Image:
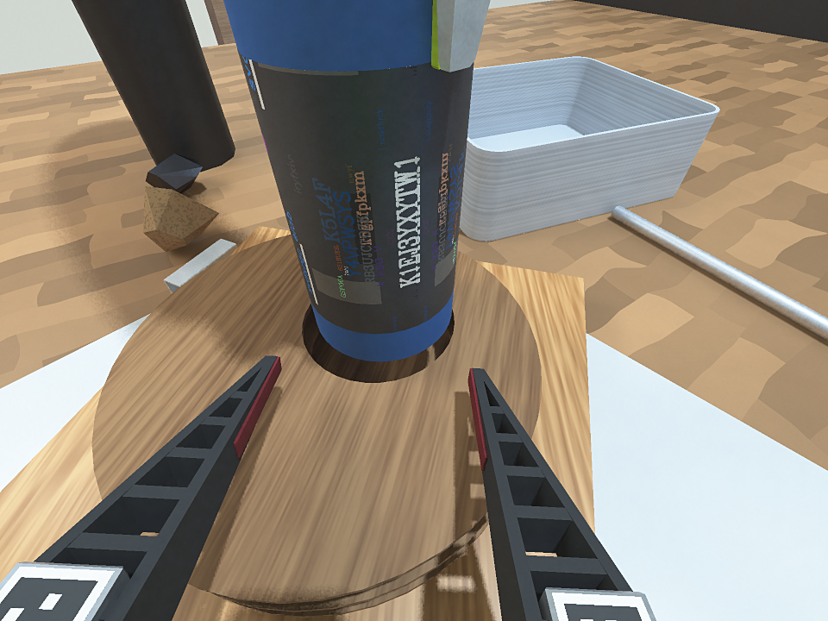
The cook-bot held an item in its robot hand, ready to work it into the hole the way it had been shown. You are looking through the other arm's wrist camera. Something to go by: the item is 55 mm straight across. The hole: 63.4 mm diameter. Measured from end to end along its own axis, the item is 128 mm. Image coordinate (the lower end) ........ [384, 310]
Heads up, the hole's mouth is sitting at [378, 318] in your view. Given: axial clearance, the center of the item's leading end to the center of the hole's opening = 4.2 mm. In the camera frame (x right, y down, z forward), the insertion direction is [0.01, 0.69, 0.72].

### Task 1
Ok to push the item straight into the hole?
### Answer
Yes. It's lined up and straight, so guide it straight in.
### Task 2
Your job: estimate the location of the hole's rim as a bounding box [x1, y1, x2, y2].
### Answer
[302, 270, 454, 382]
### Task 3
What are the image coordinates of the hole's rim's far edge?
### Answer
[374, 270]
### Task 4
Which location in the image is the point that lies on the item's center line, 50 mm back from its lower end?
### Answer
[374, 201]
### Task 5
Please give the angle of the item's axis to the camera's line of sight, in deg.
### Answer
44°
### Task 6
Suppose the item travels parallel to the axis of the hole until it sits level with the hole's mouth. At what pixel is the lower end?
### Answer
[385, 317]
